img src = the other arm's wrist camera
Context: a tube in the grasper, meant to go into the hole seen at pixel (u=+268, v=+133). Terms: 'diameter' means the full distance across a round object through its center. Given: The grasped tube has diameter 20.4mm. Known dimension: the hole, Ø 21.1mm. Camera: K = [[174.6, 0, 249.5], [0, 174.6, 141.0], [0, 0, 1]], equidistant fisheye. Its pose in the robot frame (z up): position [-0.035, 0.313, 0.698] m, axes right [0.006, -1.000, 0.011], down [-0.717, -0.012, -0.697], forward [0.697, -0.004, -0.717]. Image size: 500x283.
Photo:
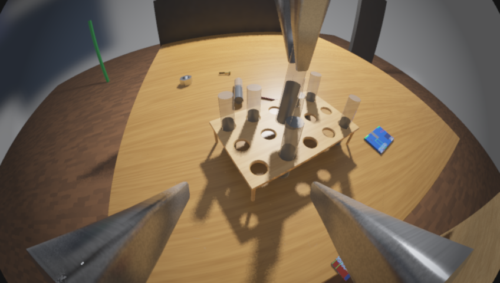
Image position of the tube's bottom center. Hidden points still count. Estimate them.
(282, 121)

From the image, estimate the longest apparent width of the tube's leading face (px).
14 px

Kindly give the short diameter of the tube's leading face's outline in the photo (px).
8 px

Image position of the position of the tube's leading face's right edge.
(289, 122)

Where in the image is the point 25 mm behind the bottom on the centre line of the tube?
(287, 105)

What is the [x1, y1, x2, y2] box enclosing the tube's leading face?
[275, 116, 289, 126]

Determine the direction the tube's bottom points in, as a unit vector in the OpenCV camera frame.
[-0.11, 0.70, 0.71]

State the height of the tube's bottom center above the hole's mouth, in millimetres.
28.1 mm

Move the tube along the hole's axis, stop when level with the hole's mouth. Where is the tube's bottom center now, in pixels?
(279, 137)

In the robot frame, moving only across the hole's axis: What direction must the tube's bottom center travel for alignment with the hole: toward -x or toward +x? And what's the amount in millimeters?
+x, 6.0 mm

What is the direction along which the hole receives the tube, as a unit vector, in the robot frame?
[0.00, 0.00, -1.00]

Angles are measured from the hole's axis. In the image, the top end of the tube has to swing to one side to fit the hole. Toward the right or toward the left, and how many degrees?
Toward the left, 5°

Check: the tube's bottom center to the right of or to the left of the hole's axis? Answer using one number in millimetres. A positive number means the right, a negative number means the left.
16.1

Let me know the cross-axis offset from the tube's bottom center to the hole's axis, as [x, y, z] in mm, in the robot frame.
[6.0, 15.3, 0.0]

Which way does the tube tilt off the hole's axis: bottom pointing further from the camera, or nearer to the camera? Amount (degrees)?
Nearer, 2°

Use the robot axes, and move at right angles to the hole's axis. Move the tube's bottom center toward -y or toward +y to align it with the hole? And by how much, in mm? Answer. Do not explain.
+y, 15.3 mm
